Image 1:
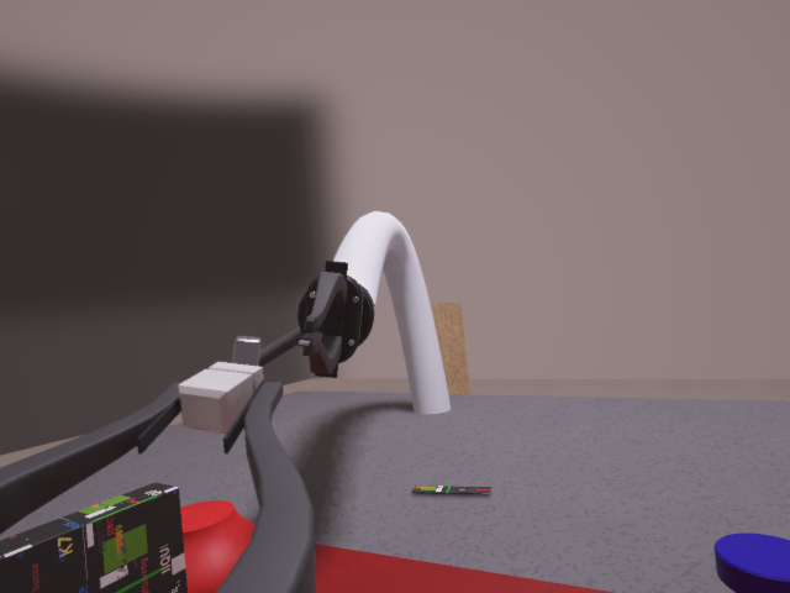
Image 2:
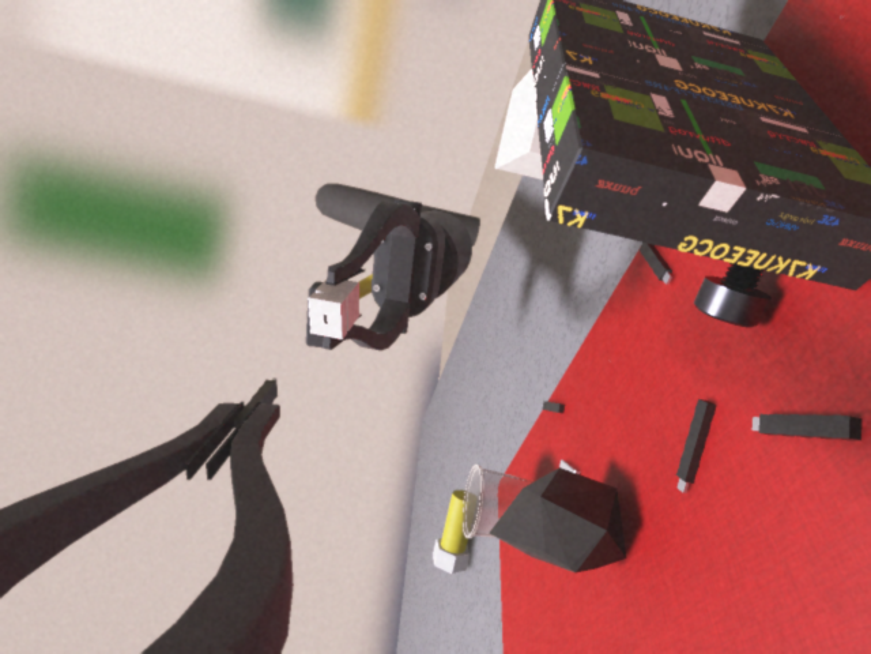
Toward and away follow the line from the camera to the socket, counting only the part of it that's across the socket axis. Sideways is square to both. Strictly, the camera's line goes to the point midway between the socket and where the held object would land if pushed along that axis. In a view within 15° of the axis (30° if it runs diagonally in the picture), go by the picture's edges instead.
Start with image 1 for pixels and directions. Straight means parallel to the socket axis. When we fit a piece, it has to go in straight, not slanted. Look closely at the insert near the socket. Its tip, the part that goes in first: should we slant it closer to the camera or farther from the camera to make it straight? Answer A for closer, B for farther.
B
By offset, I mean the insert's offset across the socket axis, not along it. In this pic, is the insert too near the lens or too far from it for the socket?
Too near
